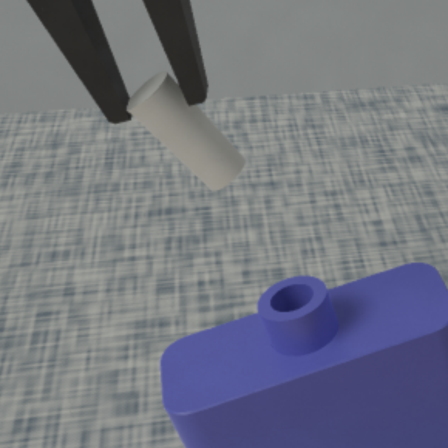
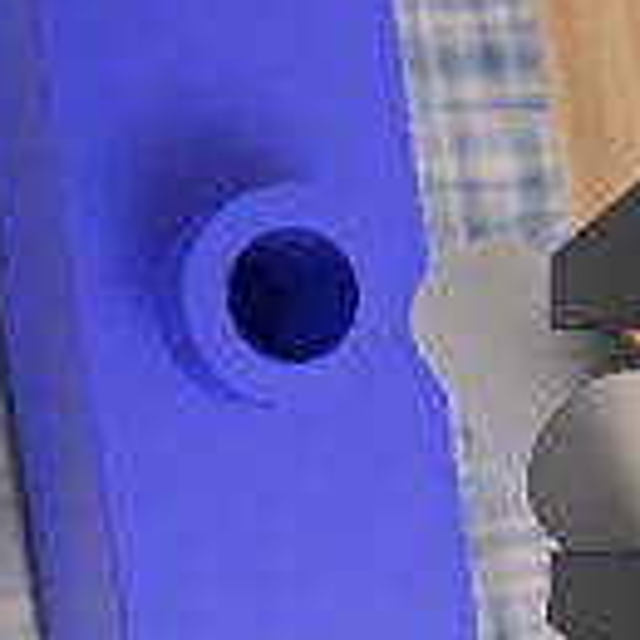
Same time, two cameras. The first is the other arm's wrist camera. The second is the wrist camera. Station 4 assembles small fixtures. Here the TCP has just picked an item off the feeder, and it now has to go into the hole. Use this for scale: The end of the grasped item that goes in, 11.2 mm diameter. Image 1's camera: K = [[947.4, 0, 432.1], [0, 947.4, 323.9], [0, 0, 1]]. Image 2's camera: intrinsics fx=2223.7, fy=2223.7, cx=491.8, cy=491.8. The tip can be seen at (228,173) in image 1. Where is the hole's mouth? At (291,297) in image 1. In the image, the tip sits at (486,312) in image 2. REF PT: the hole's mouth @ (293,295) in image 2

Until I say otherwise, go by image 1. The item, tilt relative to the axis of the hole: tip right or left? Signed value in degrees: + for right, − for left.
23
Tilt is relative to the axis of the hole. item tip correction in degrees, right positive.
-23
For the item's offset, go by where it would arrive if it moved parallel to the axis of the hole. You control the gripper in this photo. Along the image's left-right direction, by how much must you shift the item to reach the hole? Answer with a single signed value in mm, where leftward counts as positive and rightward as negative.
-4 mm
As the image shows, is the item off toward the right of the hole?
No
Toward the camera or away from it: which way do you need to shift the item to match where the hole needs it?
Away
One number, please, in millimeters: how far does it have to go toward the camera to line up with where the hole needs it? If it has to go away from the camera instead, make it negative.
-2 mm
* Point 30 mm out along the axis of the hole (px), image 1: (255,200)
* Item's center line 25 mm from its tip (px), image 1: (148,92)
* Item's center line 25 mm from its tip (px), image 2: (619,461)
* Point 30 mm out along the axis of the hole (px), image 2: (403,270)
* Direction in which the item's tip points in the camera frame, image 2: [-0.31, -0.42, 0.85]
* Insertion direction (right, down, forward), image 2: [-0.35, -0.02, 0.94]
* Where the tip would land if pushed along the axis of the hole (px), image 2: (325,336)
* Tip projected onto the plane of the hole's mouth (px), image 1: (279,307)
